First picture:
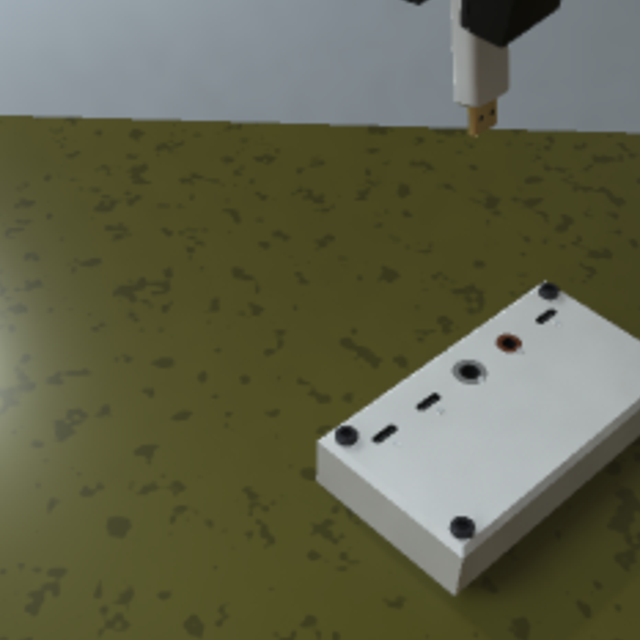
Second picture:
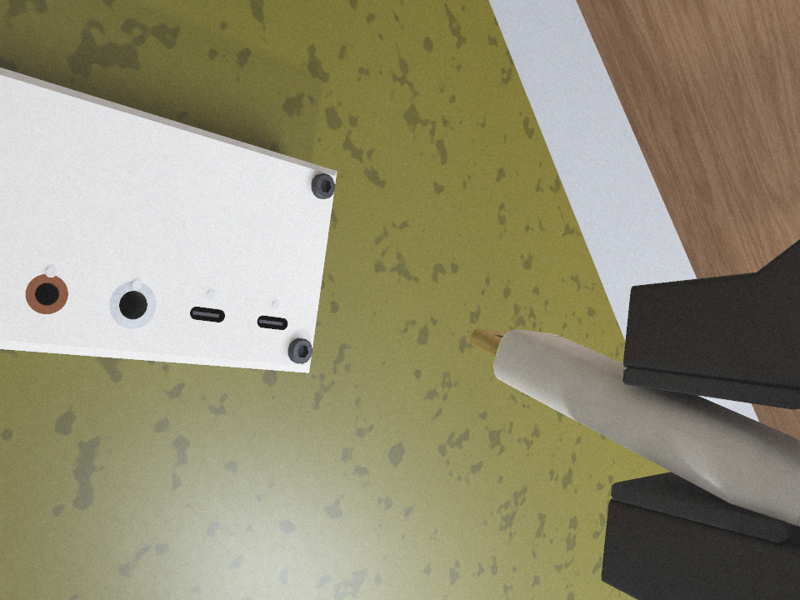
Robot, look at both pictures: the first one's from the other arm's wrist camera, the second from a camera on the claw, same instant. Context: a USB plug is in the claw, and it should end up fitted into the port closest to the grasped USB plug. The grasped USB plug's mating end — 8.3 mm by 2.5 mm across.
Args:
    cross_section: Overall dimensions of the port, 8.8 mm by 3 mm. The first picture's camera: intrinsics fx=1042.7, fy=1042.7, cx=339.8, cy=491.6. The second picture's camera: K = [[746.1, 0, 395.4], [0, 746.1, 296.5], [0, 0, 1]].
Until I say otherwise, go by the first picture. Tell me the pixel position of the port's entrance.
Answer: x=428, y=402
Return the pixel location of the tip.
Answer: x=482, y=129
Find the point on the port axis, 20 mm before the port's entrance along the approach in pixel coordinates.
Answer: x=436, y=350
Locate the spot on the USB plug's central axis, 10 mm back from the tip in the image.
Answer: x=481, y=82
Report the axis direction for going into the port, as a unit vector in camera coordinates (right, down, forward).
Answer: [-0.03, 0.62, 0.78]
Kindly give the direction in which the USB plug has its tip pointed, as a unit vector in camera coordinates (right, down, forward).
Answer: [0.11, 0.76, 0.64]
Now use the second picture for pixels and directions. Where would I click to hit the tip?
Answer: x=490, y=338
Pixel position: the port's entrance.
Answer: x=207, y=314
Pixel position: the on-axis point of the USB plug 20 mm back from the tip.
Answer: x=603, y=392
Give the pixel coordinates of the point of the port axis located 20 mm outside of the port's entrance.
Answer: x=253, y=321
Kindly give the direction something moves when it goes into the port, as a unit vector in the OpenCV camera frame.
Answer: [-0.66, -0.05, 0.75]
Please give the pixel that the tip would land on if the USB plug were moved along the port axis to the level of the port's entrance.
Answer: x=202, y=302
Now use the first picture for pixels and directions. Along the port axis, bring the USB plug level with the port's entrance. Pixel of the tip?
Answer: x=439, y=403
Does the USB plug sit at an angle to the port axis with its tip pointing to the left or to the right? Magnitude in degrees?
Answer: 10.2 deg right
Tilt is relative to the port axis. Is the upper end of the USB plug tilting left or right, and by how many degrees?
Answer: Left, 10.2 degrees
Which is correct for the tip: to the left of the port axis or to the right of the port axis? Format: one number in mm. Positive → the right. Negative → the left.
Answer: 3.0
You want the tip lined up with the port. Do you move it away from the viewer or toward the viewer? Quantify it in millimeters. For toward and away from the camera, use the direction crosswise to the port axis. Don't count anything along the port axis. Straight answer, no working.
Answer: 0.1 mm away
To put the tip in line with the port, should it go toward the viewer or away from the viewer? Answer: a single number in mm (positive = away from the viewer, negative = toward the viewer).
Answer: 0.1
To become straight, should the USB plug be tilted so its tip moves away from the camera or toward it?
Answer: It should be tilted so its tip moves away from the camera.
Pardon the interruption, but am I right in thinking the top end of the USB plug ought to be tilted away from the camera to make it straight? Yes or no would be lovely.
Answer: No
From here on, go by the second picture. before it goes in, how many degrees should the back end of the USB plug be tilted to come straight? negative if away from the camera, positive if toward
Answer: -1.9°
